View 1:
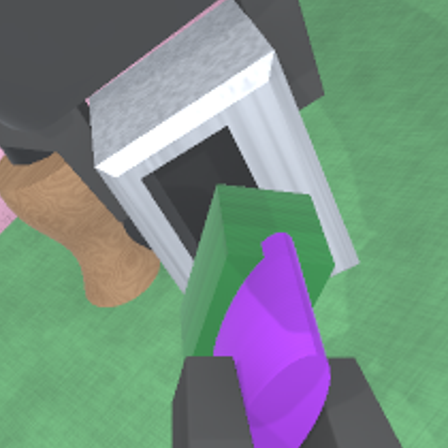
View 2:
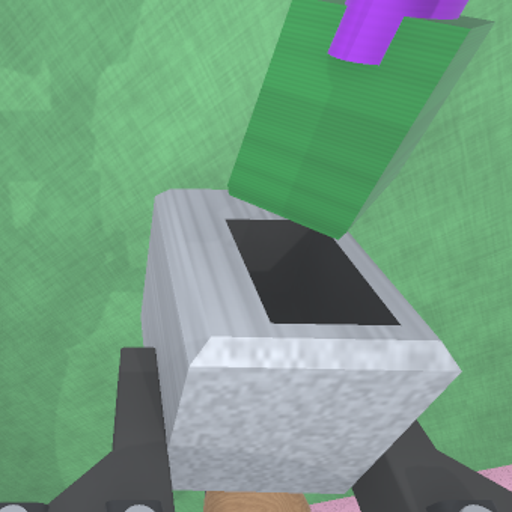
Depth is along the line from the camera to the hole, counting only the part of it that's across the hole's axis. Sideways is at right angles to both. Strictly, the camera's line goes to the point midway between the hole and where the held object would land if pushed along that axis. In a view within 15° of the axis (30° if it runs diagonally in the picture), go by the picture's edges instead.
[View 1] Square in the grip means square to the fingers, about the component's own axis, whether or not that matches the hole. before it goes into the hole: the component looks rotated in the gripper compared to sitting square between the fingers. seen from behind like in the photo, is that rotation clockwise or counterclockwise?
clockwise
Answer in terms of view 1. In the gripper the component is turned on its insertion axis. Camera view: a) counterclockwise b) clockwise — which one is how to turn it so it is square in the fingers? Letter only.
a
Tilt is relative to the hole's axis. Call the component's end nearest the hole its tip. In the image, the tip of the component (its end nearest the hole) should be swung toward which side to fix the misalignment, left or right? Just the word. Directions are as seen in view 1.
left
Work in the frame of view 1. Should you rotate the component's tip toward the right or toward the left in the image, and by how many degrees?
Toward the left, 6°
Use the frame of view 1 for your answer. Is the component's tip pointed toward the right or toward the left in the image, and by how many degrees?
Toward the right, 6°
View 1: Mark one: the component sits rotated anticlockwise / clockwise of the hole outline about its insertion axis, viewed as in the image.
clockwise
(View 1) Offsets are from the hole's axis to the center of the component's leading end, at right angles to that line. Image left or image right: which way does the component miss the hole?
Image right
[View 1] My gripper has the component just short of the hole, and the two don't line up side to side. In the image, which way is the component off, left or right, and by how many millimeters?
Right, 1 mm
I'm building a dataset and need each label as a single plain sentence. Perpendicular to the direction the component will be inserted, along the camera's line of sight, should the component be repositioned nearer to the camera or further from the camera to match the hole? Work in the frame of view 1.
It should be repositioned nearer to the camera.
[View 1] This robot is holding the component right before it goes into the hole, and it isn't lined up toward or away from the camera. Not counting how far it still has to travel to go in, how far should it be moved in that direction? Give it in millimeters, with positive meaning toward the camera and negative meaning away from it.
+2 mm
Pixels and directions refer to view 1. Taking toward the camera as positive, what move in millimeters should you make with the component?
2 mm
